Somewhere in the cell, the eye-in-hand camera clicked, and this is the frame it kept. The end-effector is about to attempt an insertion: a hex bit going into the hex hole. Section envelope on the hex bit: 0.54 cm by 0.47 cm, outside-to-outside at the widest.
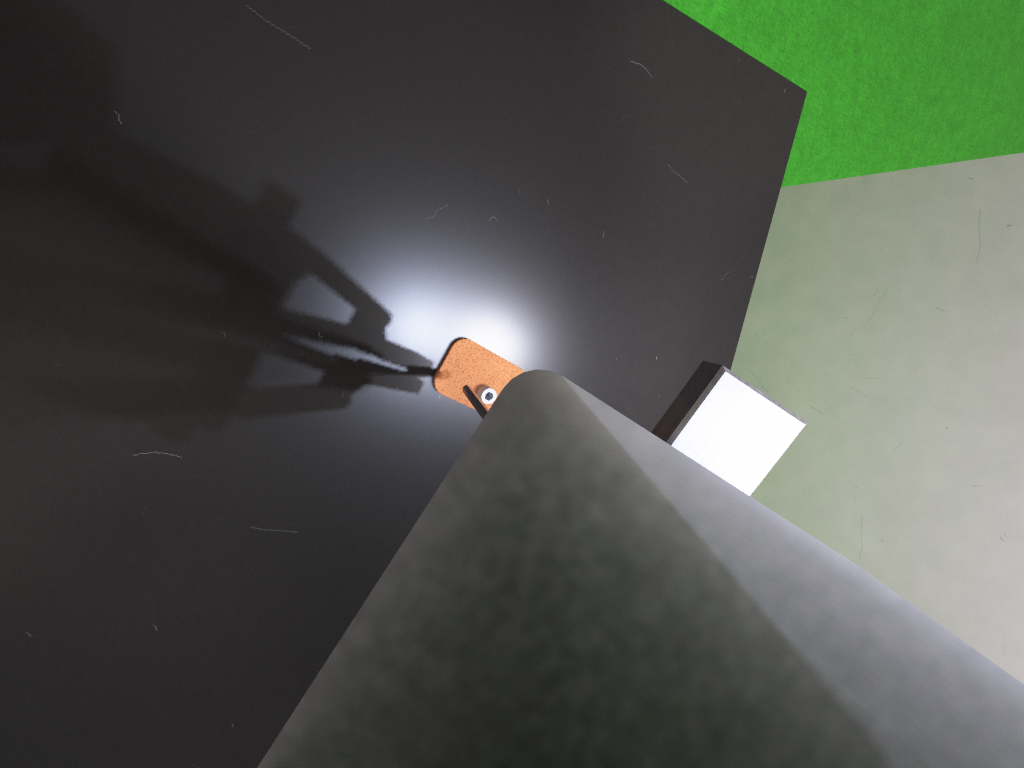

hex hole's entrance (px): (489,396)
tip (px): (466,388)
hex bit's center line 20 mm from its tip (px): (477,403)
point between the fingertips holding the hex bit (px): (509,446)
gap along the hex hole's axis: 14.1 mm
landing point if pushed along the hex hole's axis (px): (458,382)
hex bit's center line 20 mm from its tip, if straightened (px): (479,399)
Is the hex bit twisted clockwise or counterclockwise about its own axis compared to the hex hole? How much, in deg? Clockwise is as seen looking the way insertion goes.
Can't tell exactly from this view: probably between 4° clockwise and 26° counterclockwise. A closer look or another angle would help.
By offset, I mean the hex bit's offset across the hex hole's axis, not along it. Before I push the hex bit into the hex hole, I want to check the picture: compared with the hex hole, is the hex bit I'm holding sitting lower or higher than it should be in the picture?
higher
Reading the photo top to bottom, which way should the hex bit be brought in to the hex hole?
Toward the bottom
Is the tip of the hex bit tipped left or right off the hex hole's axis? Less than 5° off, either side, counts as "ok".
ok
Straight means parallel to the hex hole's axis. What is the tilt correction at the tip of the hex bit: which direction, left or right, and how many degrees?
Left, 2°
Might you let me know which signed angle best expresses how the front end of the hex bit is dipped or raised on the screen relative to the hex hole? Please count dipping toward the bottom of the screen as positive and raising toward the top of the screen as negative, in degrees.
-7°
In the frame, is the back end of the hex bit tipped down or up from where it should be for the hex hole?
down
